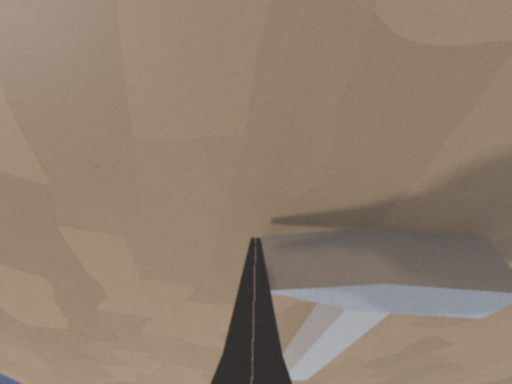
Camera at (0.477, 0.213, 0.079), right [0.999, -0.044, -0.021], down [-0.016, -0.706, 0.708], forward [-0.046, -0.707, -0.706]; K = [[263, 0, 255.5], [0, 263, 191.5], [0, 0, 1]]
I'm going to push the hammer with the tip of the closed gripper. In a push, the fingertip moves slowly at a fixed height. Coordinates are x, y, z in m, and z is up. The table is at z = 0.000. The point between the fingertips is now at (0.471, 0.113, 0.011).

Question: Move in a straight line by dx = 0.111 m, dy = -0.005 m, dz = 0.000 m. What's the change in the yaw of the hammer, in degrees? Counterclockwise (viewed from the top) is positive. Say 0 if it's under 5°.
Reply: 0

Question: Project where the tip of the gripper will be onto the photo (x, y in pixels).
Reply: (503, 244)
